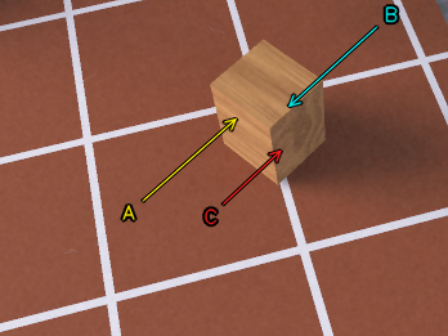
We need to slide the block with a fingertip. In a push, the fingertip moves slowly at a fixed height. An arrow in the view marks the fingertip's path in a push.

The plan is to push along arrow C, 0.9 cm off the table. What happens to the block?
It slides, and turns counterclockwise by about 25° (seen from above).
